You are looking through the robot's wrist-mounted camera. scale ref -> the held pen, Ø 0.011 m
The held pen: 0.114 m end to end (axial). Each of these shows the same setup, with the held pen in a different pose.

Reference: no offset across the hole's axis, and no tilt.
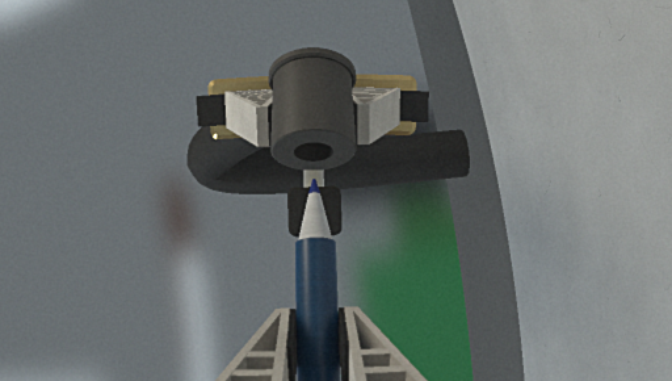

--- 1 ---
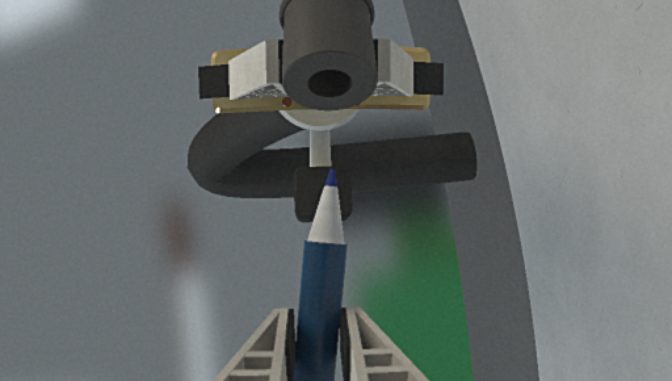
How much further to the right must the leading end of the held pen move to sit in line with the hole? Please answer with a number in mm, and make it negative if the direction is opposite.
0

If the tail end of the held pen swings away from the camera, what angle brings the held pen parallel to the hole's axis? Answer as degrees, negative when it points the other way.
-20.2

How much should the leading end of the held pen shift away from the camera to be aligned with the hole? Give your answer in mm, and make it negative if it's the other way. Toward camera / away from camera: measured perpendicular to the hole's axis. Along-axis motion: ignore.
-9

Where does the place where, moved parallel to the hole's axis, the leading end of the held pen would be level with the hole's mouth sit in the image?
[329, 105]

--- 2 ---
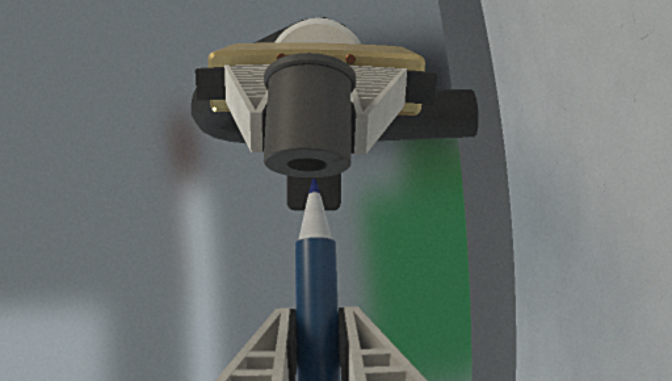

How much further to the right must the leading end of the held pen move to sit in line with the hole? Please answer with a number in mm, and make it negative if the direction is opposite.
-2

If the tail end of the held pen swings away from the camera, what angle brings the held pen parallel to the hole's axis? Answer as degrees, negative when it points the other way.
8.1

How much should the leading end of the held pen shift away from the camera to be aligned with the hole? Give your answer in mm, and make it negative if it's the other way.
-1

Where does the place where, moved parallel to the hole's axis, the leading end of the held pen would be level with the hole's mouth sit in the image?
[314, 166]

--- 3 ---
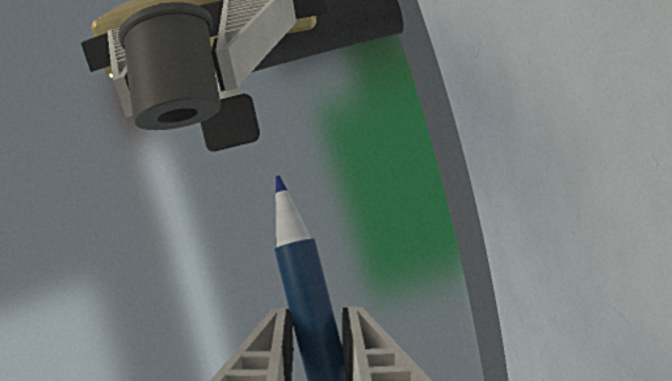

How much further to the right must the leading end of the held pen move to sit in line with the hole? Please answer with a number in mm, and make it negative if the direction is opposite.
-23

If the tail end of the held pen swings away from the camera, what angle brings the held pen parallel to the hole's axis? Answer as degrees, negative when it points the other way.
7.3

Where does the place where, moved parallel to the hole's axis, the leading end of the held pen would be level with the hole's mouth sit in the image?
[261, 96]

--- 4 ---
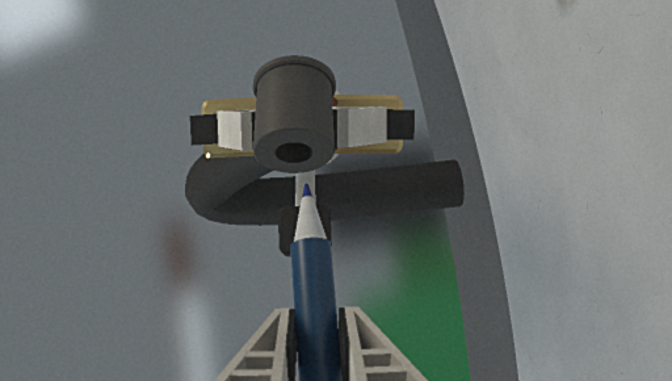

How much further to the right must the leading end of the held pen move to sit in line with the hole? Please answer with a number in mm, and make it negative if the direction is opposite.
-4

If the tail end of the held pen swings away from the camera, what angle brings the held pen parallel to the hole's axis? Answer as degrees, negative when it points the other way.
-0.7

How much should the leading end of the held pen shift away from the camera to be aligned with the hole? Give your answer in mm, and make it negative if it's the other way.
1

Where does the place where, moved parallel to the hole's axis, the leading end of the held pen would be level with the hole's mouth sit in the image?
[306, 150]

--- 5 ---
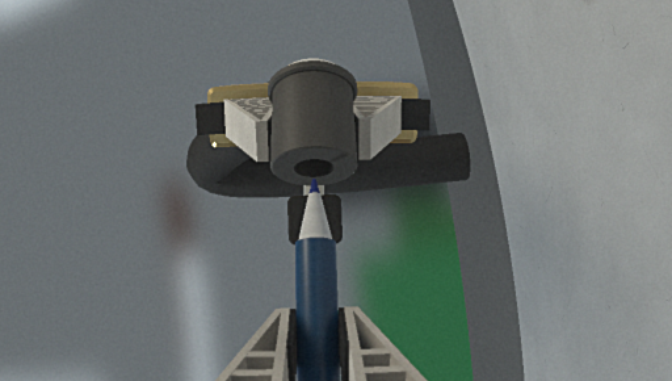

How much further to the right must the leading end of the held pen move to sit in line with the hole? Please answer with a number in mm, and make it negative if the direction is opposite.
0

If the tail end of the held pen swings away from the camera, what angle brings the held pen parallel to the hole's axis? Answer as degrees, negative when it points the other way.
-0.1

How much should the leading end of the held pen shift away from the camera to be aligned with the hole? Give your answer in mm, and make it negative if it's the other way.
0

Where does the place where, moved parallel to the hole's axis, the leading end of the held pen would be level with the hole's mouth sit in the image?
[314, 168]

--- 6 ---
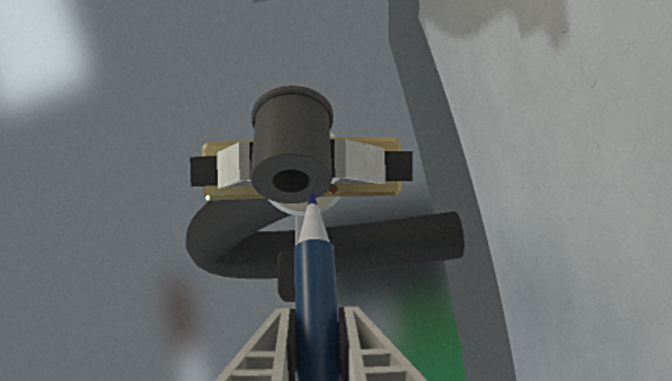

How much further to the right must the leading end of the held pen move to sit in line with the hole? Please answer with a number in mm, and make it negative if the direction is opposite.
-6

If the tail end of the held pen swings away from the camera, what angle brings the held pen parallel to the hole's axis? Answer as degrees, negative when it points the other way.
0.0

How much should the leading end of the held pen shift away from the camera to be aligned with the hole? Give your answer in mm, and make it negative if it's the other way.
-1

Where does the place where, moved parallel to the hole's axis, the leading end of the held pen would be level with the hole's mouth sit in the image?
[312, 183]

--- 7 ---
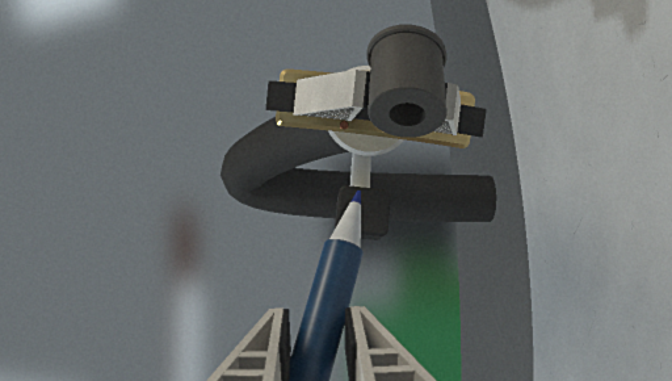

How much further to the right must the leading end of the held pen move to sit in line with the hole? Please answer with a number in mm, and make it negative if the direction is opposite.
14

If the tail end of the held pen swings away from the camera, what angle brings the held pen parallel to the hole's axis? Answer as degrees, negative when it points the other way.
1.8

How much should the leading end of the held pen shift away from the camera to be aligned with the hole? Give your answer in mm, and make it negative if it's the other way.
-4

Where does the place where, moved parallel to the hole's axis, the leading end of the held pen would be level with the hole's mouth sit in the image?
[364, 120]
